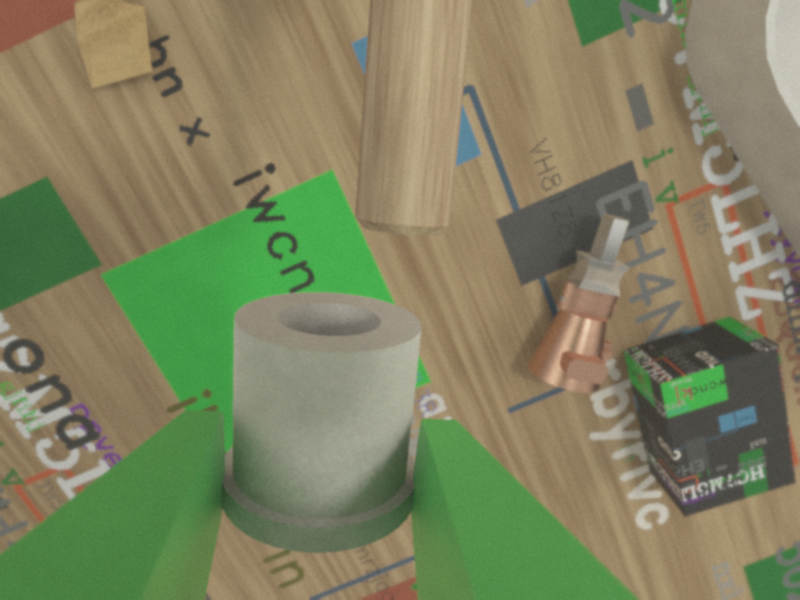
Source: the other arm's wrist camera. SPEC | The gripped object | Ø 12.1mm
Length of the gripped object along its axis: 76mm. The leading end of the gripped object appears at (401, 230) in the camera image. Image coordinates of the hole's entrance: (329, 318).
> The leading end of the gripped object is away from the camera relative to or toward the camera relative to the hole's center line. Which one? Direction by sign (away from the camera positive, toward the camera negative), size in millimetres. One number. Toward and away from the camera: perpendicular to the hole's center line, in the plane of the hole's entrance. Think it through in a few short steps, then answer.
Leading end at (401, 230), hole at (329, 318)
Gap along the axis ≈ 10.7 mm
Pushed straight in, it lands at (394, 310)
Its miss has a component of 12.0 px away from the camera
Scale that way ≈ 2.4 px/mm
Offset = 12.0 / 2.4 = 5.0 mm
Answer: 5.0
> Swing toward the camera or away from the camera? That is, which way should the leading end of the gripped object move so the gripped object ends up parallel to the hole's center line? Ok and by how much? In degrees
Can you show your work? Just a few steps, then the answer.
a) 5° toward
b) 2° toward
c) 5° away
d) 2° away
If it were straight, the gripped object would be seen about 80° from end-on
It's seen about 85° from end-on
Its rear end leans 85 - 80 = 5° away from the camera, so its leading end points toward the camera
Answer: c
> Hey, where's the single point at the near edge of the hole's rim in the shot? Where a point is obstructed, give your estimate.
(325, 335)
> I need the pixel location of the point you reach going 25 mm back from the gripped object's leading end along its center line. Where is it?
(419, 21)
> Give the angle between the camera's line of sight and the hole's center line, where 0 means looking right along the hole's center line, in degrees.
72°
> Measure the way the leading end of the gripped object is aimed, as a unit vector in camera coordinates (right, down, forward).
[-0.08, 0.98, 0.20]
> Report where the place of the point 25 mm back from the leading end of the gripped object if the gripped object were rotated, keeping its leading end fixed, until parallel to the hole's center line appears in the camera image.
(420, 18)
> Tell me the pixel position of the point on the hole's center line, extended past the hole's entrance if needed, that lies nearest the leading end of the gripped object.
(334, 232)
